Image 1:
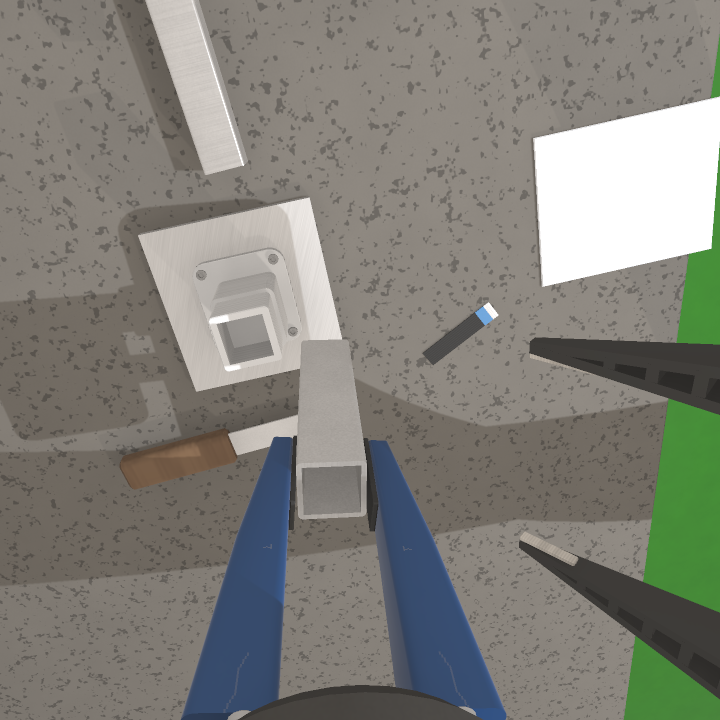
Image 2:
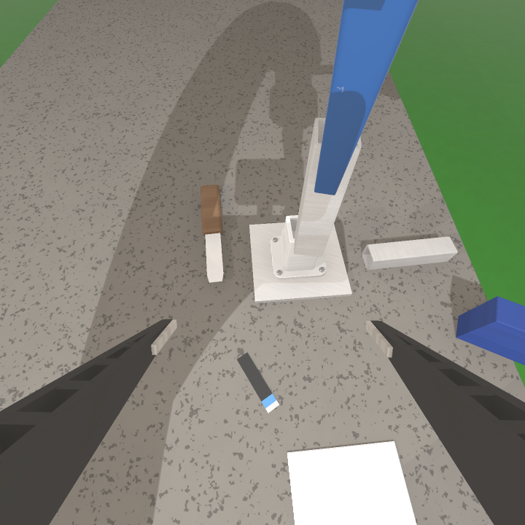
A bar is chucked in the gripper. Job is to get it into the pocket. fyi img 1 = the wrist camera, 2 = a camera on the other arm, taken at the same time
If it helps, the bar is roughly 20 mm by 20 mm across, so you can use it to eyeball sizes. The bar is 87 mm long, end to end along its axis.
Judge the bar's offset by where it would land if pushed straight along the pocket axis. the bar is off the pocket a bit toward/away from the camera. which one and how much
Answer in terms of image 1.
toward, 4.3 mm
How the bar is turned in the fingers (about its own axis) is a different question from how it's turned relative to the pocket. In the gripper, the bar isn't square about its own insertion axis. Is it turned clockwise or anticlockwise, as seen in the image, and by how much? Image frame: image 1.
anticlockwise, 5.0°
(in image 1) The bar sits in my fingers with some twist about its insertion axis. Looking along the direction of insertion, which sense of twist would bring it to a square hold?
Clockwise
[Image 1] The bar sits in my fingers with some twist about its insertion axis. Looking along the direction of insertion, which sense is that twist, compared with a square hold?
Counterclockwise
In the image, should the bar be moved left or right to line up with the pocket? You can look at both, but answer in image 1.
Left
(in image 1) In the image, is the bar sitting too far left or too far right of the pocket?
Right
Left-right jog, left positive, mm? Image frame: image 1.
35.7 mm
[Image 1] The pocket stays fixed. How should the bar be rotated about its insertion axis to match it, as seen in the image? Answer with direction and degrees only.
counterclockwise 11.5 degrees
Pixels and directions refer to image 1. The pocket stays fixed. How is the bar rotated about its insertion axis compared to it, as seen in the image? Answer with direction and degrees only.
clockwise 11.5 degrees
